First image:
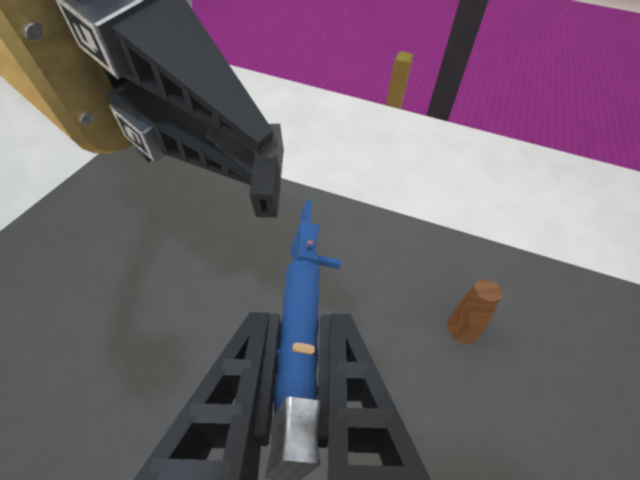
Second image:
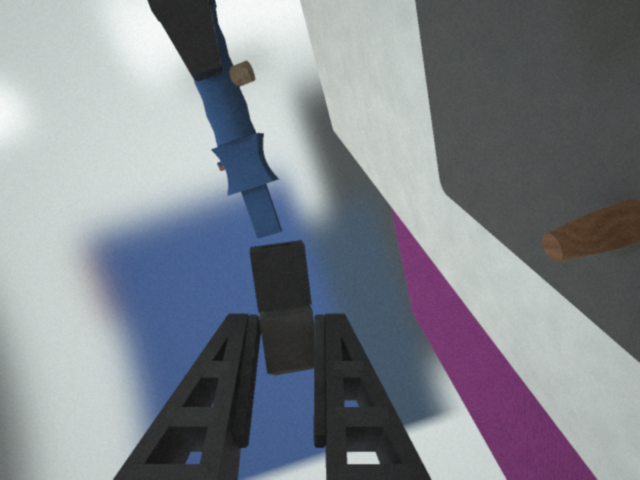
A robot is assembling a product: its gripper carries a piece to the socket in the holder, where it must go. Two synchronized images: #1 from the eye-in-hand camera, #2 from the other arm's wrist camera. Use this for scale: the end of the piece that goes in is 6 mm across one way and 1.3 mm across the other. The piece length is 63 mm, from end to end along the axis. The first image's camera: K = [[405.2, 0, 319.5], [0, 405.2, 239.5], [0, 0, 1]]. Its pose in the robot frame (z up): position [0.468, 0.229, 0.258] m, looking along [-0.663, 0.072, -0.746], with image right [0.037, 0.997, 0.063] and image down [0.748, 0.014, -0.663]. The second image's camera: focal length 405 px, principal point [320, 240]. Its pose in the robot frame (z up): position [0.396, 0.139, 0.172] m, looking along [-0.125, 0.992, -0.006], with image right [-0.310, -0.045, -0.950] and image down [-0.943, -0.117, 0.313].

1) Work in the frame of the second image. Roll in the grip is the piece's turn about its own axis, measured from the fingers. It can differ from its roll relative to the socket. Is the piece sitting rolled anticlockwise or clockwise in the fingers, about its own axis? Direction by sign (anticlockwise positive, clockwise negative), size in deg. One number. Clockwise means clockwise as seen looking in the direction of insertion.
-19
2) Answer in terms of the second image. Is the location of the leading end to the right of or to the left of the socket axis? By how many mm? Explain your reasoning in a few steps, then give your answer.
Leading end at [269, 234], socket at [276, 245]
Gap along the axis ≈ 0.7 mm
Pushed straight in, it lands at [270, 237]
Its miss has a component of 5.1 px to the left
Scale that way ≈ 4.6 px/mm
Offset = 5.1 / 4.6 = 1.1 mm
Final answer: left, 1.1 mm
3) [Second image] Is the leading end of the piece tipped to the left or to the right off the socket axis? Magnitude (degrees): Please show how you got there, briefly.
Leading end at [269, 234]
30 mm back along its center line: [225, 106]
If it were straight, that would be at [251, 100]
The difference has a component of 26.8 px to the left
At about 4.61 px/mm, that's 26.8 / 4.61 = 5.8 mm
Its tail end leans asin(5.8 / 30) = 11° that way, so its leading end points to the right
Final answer: right, 11 degrees
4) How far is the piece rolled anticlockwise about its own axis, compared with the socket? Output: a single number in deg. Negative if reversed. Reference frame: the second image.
-19
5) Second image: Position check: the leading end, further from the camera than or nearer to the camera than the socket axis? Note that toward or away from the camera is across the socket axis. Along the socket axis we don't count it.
further
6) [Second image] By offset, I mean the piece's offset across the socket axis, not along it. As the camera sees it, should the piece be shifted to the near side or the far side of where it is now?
the near side
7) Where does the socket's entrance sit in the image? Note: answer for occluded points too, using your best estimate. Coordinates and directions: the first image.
[263, 206]
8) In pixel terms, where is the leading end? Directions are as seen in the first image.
[306, 206]
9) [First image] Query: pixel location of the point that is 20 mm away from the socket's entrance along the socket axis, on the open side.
[255, 272]
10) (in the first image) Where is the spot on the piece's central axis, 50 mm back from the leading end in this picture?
[295, 391]
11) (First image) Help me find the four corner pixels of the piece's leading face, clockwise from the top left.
[307, 198], [311, 199], [305, 214], [300, 213]
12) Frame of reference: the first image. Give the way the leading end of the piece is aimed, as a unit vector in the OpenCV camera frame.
[0.02, -0.75, 0.66]
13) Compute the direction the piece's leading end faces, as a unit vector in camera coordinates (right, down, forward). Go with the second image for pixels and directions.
[0.30, 0.94, 0.18]
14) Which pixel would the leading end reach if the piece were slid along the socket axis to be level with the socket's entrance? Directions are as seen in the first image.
[306, 204]
